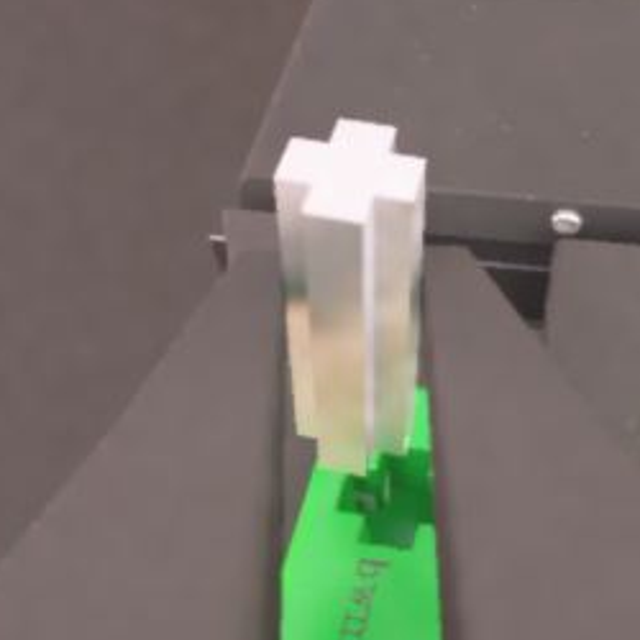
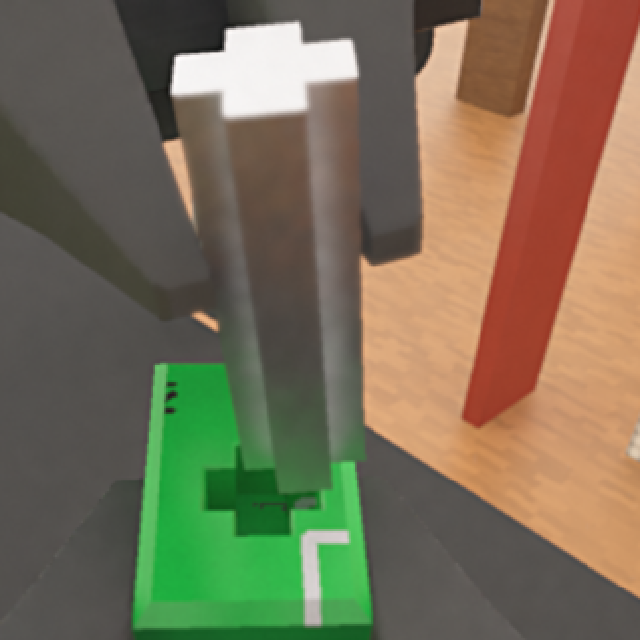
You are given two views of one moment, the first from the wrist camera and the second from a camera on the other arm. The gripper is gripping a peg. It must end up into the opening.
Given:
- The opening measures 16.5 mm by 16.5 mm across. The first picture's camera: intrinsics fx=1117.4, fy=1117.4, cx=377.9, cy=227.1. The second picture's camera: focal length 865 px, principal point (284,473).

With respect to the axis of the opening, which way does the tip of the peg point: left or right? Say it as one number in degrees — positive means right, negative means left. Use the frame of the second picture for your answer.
6
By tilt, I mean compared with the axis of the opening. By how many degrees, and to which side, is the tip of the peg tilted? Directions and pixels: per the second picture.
6° to the right
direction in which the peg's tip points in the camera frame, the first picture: [0.00, 0.69, 0.72]
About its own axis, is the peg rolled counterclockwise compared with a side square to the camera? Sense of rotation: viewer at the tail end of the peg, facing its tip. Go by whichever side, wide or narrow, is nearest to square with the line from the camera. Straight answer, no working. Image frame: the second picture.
no
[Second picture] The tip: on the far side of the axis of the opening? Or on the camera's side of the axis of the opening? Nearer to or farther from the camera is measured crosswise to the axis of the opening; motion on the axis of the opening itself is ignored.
camera's side
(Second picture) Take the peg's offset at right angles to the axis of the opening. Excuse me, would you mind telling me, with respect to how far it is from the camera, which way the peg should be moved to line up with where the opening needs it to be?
Farther from the camera
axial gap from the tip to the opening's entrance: 12 mm
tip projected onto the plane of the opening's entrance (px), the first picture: (365,472)
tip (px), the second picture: (303,445)
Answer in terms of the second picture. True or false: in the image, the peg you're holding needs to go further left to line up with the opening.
True
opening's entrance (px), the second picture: (262,486)
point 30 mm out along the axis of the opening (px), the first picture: (374,365)
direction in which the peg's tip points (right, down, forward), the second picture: [0.09, 0.63, 0.77]
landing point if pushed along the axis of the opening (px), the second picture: (300,501)
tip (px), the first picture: (356,425)
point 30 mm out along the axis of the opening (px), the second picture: (262,323)
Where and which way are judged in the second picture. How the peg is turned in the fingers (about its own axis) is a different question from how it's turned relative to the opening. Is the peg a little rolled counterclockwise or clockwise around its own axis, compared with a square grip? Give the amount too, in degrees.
clockwise, 15 degrees
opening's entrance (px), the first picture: (396,493)
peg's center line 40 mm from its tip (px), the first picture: (352,227)
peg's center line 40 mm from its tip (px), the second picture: (274,164)
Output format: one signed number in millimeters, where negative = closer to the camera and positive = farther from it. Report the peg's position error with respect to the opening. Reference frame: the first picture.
5
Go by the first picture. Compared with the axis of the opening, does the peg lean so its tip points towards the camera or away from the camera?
away
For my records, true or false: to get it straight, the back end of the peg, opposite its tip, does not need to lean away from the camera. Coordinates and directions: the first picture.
False
